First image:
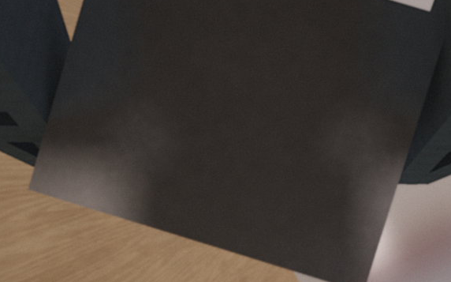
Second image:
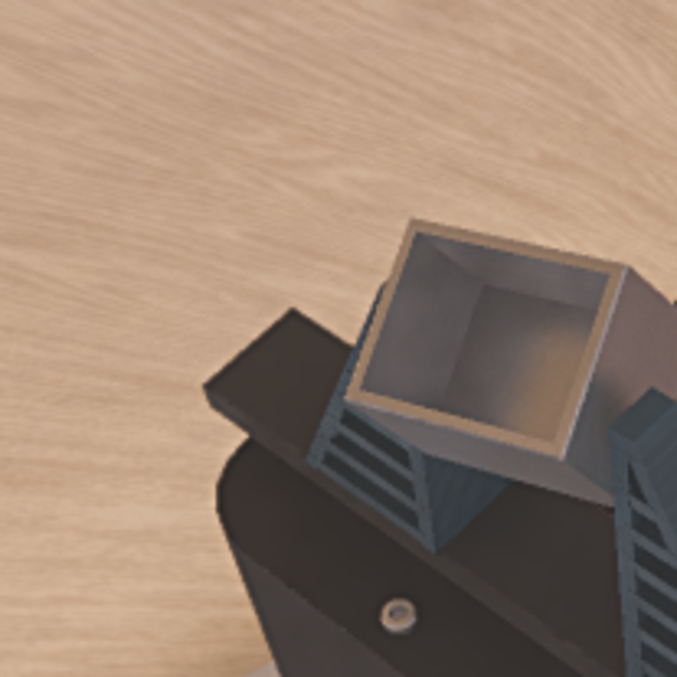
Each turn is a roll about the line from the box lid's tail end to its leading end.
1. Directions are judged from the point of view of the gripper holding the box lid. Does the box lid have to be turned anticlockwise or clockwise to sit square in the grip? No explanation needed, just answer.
Anticlockwise
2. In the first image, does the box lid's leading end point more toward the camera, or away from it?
Away
